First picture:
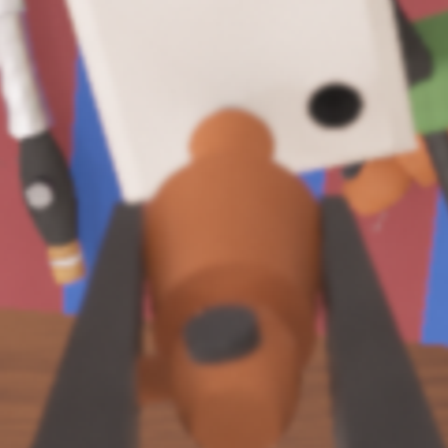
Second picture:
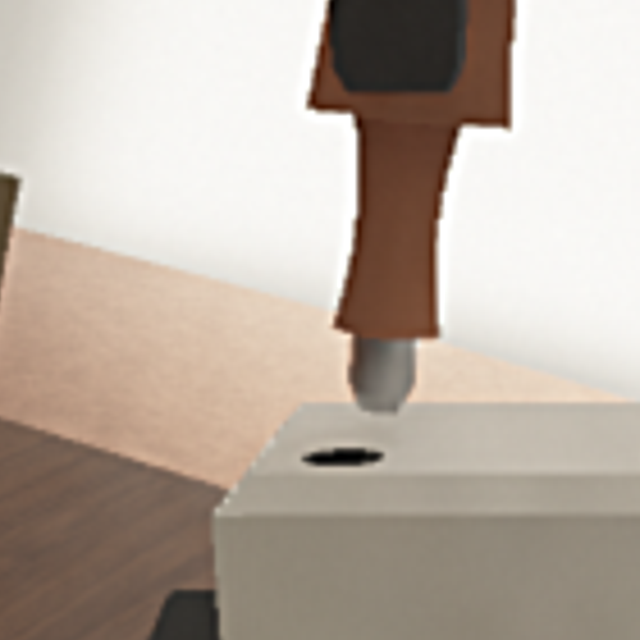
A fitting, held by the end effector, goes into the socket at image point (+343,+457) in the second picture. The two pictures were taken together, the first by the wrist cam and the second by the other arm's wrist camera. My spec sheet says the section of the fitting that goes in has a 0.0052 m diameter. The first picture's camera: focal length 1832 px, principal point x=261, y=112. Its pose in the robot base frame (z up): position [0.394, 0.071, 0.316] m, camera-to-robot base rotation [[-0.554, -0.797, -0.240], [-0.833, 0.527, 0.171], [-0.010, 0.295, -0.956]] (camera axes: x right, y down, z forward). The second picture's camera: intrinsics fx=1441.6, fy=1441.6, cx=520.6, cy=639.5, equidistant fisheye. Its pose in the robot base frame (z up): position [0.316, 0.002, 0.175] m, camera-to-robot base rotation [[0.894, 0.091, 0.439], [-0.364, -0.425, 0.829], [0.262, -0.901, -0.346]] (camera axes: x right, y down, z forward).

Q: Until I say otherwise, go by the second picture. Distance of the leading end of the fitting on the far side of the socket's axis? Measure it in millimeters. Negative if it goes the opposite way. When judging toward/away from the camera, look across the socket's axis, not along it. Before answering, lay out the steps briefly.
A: The second picture: tip at x=378, y=409, socket at x=343, y=457
The first picture: tip at x=231, y=119, socket at x=335, y=106
Let g be the gap along the axis, d the offset away from the second picture's camera, and s the offset to the right in the second picture
s ≈ 2.7 mm
In the second picture it looks 3.6 mm out along the axis: 0.97 g + 0.23 d = 3.6
In the first picture it looks -9.9 mm across the axis (right is positive): -0.98 d - 0.18 s = -9.9
Solving: g = 1.4 mm, d = 9.6 mm
=> 9.6
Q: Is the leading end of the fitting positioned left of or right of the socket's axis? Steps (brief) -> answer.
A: Tip at x=378, y=409, socket at x=343, y=457
Gap along the axis ≈ 1.5 mm
Pushed straight in, it lands at x=379, y=427
Its miss has a component of 36.5 px right
Scale that way ≈ 13.65 px/mm
Offset = 36.5 / 13.65 = 2.7 mm
=> Right
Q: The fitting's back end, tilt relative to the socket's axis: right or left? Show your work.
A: Tip at x=378, y=409
20 mm back along its center line: x=405, y=147
If it were straight, that would be at x=373, y=146
The difference has a component of 31.4 px right
At about 13.61 px/mm, that's 31.4 / 13.61 = 2.3 mm
Its back end leans asin(2.3 / 20) = 7° that way, so its tip points left
=> Right
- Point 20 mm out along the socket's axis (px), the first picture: x=350, y=228
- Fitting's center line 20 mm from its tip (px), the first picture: x=233, y=221
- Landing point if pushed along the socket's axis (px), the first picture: x=231, y=111
